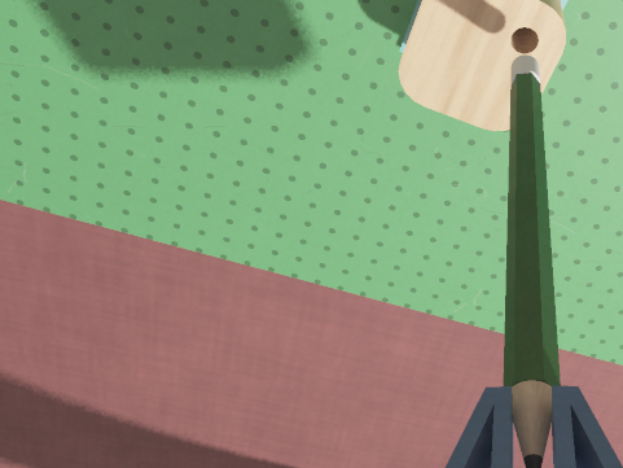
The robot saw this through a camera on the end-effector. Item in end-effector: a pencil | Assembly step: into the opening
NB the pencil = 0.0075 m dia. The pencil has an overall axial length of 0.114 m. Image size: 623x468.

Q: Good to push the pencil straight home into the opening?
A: Yes. It's lined up and straight, so slide it straight in.
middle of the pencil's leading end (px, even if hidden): (525, 66)
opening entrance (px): (524, 40)
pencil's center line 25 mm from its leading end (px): (526, 110)
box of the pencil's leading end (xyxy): [514, 56, 535, 75]
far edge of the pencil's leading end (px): (525, 75)
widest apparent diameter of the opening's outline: 28 px
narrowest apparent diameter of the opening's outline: 26 px
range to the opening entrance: 18.7 cm
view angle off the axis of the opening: 22°
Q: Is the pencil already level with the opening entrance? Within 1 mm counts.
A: no
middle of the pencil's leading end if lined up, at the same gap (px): (525, 65)
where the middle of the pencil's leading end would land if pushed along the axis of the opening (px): (524, 41)
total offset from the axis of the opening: 0.3 mm
